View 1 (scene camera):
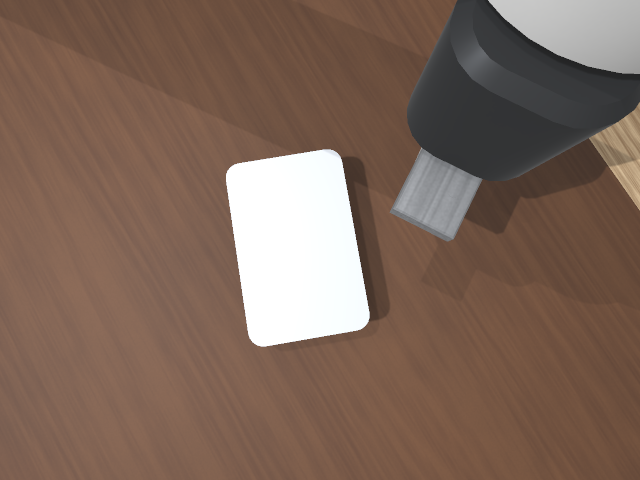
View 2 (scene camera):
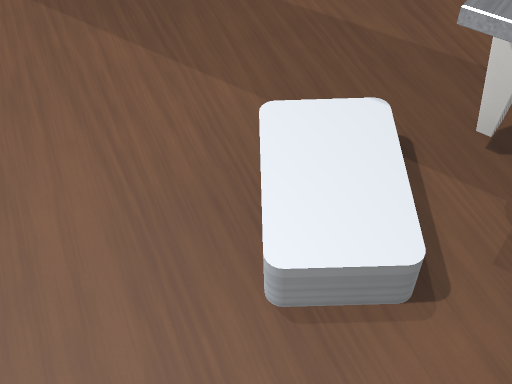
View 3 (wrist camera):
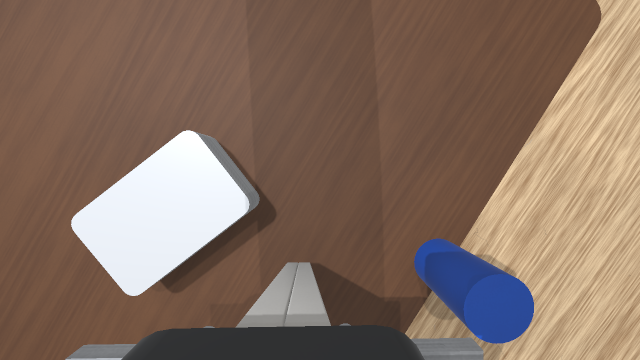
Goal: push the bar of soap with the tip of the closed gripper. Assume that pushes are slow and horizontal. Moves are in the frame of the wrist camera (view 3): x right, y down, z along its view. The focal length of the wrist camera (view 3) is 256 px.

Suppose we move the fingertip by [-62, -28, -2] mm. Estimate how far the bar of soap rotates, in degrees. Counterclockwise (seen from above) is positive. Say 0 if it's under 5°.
0
